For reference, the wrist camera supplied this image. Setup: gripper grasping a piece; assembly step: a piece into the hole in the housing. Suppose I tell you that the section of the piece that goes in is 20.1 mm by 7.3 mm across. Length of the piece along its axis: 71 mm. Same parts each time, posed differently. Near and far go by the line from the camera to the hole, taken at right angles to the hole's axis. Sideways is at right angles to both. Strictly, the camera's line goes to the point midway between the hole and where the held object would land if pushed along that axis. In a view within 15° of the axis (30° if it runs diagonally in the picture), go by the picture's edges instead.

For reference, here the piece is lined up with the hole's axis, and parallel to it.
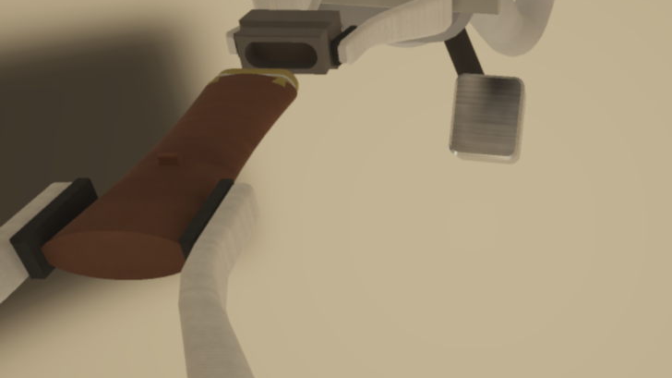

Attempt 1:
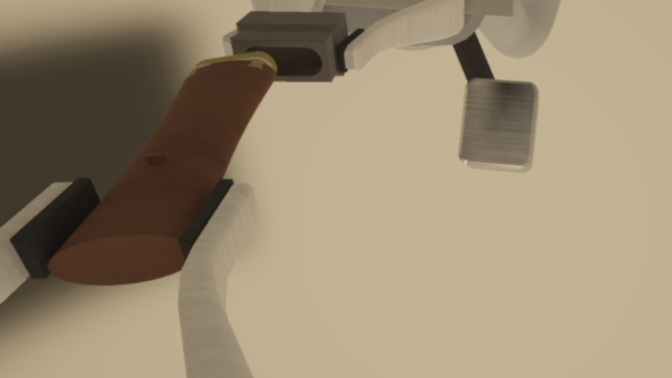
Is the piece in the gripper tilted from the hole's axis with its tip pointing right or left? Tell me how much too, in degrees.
left, 4°

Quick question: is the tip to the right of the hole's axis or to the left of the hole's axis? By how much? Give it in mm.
left, 9.3 mm

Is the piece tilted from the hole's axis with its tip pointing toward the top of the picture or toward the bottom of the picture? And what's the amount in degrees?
up, 4°

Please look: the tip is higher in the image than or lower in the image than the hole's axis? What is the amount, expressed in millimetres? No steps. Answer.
higher, 0.7 mm
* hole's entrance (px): [282, 61]

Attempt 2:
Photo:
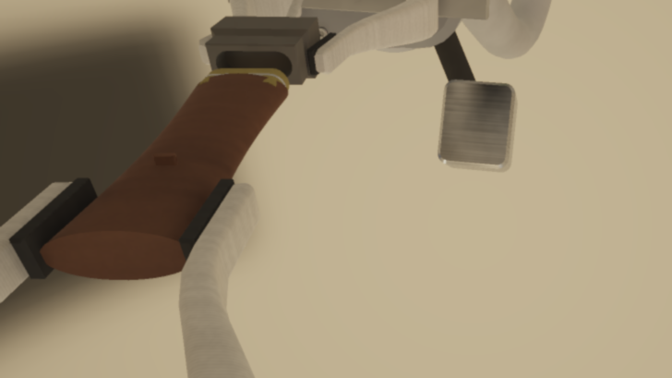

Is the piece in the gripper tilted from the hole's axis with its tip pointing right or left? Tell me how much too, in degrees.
left, 2°

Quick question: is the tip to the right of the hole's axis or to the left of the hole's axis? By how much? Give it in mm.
right, 2.6 mm

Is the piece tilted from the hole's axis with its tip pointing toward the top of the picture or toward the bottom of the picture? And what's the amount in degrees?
0°

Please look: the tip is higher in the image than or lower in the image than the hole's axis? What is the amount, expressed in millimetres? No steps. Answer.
0.0 mm
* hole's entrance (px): [254, 65]

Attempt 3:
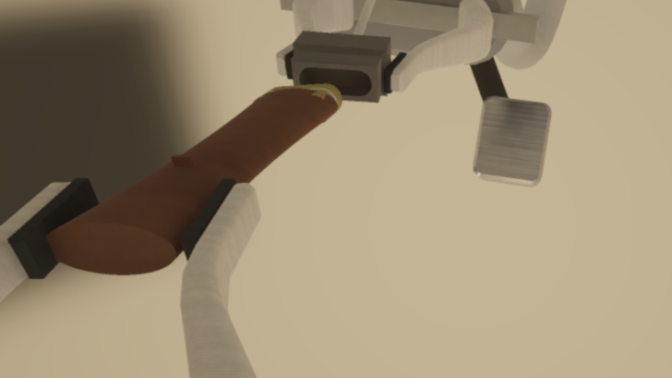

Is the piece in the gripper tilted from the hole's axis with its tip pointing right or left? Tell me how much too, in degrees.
right, 11°

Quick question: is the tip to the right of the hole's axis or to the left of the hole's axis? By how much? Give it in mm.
left, 4.5 mm
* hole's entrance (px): [335, 82]

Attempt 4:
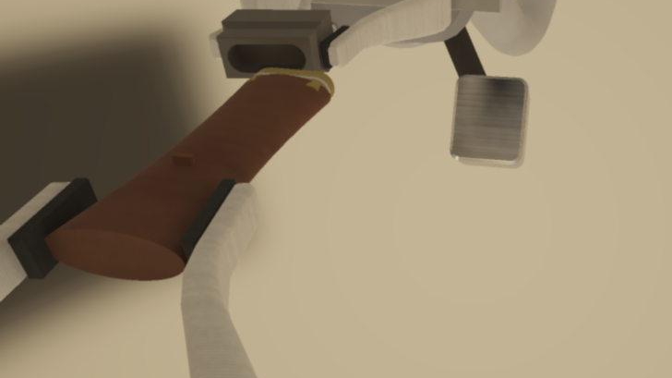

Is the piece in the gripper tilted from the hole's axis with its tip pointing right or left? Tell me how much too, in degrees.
right, 8°

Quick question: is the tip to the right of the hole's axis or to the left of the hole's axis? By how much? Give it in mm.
right, 9.8 mm

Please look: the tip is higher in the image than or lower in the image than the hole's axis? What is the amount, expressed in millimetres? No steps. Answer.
lower, 3.0 mm
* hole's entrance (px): [266, 58]

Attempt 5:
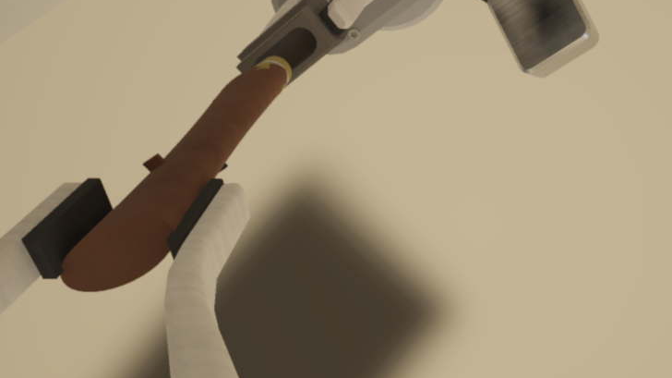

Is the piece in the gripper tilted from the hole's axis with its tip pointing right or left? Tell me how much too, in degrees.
right, 4°

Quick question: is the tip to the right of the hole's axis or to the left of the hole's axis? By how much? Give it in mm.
left, 5.3 mm

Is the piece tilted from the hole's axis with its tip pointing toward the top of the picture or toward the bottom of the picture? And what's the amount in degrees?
up, 3°

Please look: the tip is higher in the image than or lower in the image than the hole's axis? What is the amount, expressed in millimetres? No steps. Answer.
lower, 3.8 mm
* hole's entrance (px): [283, 57]

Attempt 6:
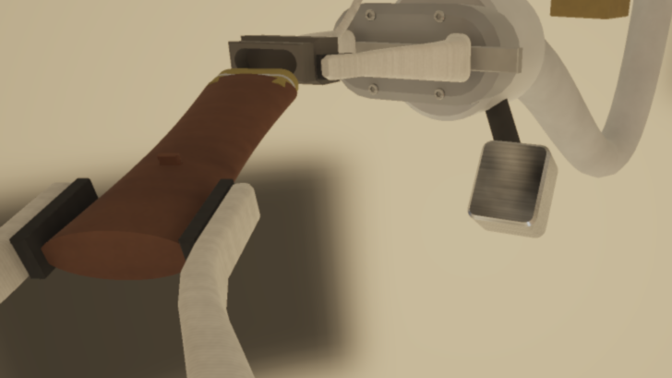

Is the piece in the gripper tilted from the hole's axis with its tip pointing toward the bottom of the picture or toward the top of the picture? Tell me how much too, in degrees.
up, 17°

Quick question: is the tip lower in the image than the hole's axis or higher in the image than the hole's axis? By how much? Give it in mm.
lower, 4.9 mm

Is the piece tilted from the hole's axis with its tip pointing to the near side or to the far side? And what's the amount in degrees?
far side, 11°

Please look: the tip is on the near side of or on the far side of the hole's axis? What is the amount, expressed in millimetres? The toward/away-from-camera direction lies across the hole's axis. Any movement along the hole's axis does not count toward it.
near side, 13.2 mm
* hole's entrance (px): [265, 62]

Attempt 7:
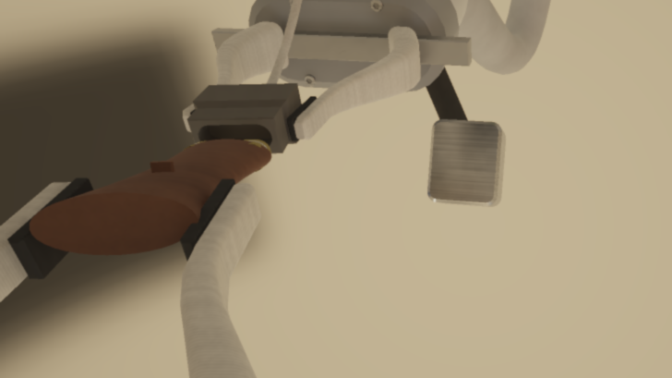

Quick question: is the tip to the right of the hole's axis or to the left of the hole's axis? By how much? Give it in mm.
right, 1.8 mm

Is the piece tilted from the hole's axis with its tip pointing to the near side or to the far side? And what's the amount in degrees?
far side, 20°
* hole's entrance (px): [235, 137]
